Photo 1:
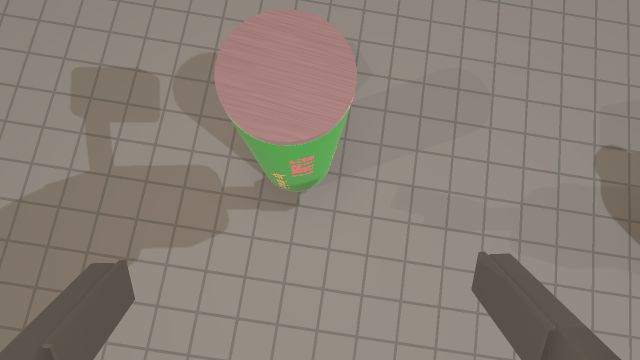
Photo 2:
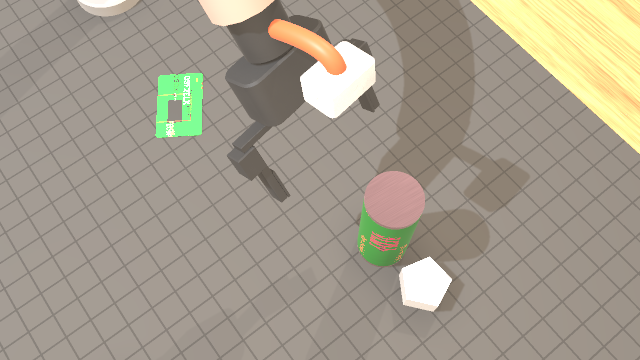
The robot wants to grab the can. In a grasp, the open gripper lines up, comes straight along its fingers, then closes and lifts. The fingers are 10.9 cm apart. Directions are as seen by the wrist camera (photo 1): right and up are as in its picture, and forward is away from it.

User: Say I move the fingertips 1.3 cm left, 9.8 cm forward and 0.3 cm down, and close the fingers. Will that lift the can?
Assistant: No

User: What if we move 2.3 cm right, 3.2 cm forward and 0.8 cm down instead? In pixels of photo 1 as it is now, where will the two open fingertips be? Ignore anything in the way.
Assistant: [233, 275] and [494, 268]

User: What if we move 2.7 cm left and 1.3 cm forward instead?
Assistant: [76, 268] and [383, 260]
